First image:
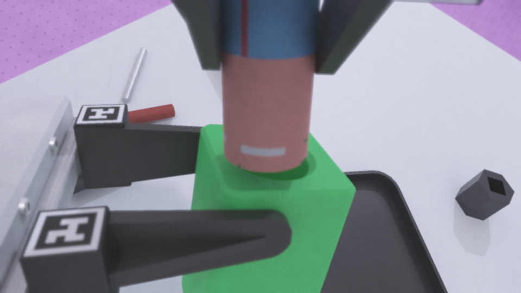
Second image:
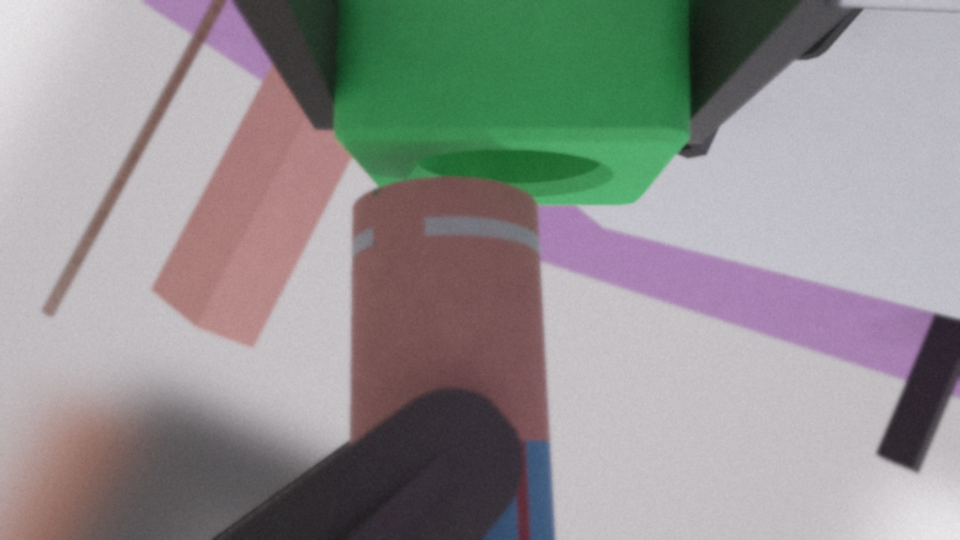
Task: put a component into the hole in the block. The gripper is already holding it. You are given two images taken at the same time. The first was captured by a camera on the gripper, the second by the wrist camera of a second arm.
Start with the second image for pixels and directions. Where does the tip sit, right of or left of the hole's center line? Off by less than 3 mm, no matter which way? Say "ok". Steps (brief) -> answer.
Tip at (445, 208), hole at (507, 176)
Gap along the axis ≈ 6.0 mm
Pushed straight in, it lands at (446, 167)
Its miss has a component of 61.5 px left
Scale that way ≈ 6.88 px/mm
Offset = 61.5 / 6.88 = 8.9 mm
Answer: Left
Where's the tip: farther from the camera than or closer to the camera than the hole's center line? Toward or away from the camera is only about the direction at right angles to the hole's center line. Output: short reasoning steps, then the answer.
The second image: tip at (445, 208), hole at (507, 176)
The first image: tip at (265, 151), hole at (271, 154)
Let g be the gap along the axis, d the offset away from the second image's camera, and s the offset to the right in the second image
s ≈ -8.9 mm
In the second image it looks 4.6 mm out along the axis: 0.97 g + 0.22 d + 0.01 s = 4.6
In the first image it looks -1.9 mm across the axis (right is positive): 0.94 d - 0.35 s = -1.9
Solving: g = 6.0 mm, d = -5.3 mm
Answer: Closer
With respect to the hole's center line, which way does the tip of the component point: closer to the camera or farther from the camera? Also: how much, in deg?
Farther, 9°
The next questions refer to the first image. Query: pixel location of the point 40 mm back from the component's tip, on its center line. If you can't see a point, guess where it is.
(269, 18)
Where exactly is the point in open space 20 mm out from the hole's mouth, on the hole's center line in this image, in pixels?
(283, 100)
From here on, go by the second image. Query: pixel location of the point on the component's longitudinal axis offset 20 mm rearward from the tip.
(448, 349)
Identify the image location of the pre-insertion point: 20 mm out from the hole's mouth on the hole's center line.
(506, 310)
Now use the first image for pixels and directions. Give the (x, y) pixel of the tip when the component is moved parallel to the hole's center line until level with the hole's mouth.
(262, 168)
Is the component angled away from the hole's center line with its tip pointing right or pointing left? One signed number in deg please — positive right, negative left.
9
